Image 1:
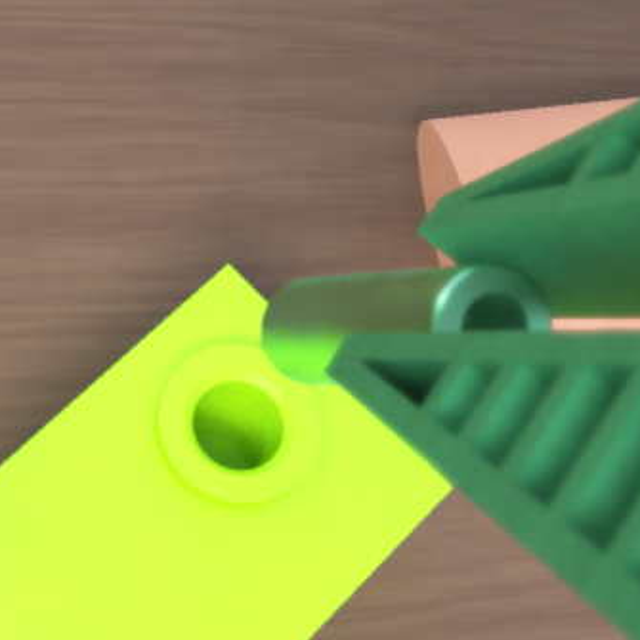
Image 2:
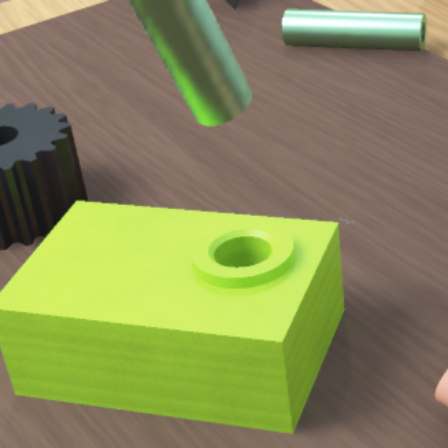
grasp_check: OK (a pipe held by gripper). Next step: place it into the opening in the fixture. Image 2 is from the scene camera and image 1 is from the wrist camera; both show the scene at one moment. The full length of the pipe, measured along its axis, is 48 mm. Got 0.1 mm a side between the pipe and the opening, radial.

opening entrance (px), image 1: (240, 422)
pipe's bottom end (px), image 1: (310, 330)
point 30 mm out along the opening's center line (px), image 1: (303, 342)
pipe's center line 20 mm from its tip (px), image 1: (377, 330)
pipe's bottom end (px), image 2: (222, 102)
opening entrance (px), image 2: (242, 248)
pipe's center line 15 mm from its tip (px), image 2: (190, 42)
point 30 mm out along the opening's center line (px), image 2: (224, 118)
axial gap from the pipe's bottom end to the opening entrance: 33 mm
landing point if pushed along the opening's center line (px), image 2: (242, 247)
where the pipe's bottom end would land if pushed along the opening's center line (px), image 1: (240, 421)
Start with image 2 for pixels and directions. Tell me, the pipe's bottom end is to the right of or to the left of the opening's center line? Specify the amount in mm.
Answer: 0 mm
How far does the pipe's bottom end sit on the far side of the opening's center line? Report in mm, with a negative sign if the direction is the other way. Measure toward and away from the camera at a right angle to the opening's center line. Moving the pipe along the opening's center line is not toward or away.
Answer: 0
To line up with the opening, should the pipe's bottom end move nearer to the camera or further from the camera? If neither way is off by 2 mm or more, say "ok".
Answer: ok
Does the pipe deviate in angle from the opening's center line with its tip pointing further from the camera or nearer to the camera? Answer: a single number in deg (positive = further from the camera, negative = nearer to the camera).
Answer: 12
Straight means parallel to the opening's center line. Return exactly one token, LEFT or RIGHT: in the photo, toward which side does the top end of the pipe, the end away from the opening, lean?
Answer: LEFT
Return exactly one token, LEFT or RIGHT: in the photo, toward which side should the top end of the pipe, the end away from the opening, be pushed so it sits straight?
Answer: RIGHT
